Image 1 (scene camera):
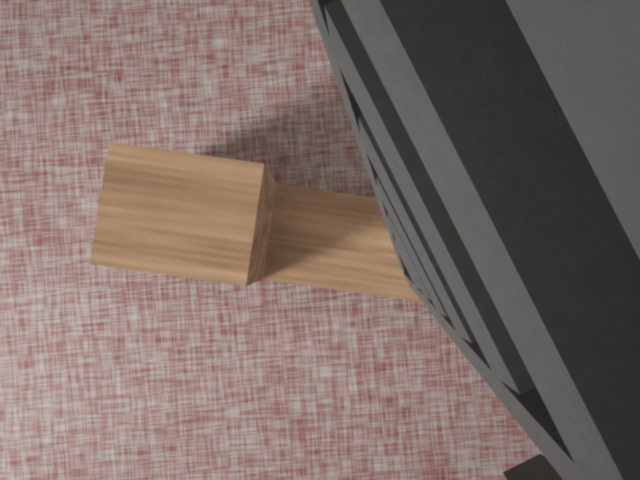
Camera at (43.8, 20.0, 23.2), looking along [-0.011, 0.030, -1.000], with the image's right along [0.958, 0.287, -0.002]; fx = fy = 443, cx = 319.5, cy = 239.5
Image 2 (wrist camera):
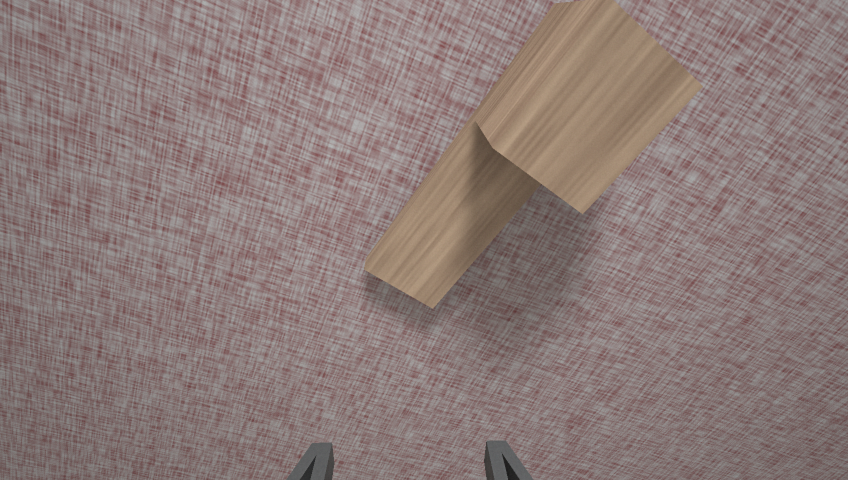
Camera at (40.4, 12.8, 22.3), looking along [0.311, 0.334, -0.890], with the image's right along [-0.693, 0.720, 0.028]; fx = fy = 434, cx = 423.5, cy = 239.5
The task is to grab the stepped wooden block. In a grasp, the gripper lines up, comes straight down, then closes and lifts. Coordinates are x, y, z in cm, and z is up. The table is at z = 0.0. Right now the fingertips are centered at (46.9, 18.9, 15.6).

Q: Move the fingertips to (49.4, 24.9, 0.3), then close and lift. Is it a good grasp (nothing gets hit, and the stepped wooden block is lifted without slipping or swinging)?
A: No

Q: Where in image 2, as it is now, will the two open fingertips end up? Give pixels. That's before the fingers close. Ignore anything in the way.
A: (425, 291) and (483, 291)

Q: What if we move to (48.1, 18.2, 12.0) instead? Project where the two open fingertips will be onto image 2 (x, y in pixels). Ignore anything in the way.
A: (311, 356) and (425, 355)

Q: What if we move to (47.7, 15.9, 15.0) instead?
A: (211, 386) and (368, 384)

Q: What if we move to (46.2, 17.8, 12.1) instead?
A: (336, 314) and (458, 314)
